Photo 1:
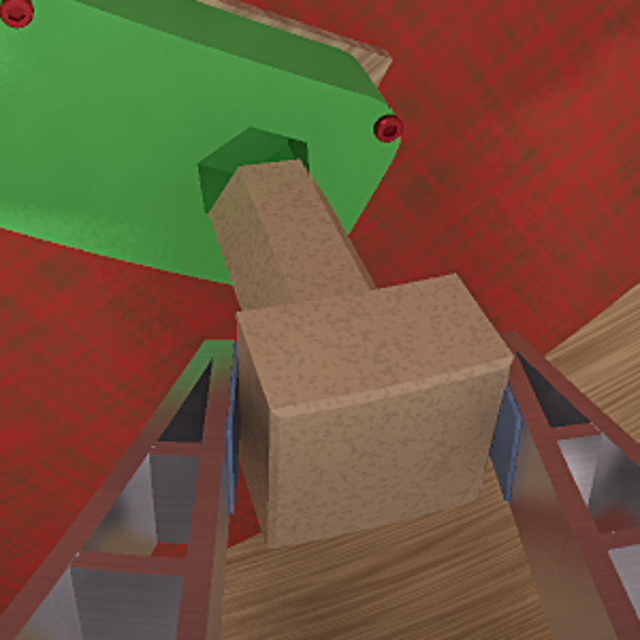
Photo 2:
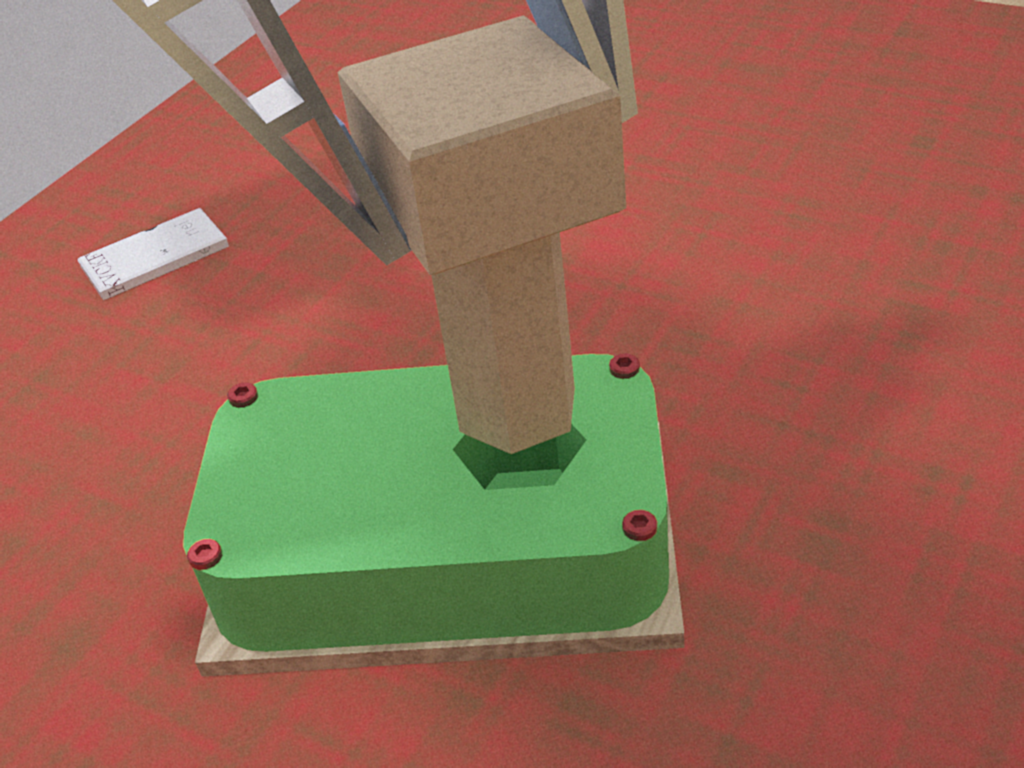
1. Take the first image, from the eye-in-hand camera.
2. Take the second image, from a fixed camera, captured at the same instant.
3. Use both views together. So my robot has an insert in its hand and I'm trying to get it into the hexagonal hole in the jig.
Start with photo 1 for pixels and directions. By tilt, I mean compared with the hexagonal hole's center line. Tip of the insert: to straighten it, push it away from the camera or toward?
Toward
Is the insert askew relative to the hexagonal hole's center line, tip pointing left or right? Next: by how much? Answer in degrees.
1° left
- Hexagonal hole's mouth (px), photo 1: (255, 178)
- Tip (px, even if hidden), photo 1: (267, 202)
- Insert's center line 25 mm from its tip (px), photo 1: (301, 279)
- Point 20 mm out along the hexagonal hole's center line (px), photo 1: (278, 237)
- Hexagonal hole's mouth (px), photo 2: (519, 444)
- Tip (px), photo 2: (518, 414)
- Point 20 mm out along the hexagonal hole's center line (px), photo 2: (508, 368)
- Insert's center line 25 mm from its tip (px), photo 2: (504, 310)
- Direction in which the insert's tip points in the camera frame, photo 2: [0.11, 0.76, 0.64]
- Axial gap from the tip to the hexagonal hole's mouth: 8 mm
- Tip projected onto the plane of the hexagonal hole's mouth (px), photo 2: (522, 444)
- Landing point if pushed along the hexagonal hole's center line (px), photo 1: (258, 179)
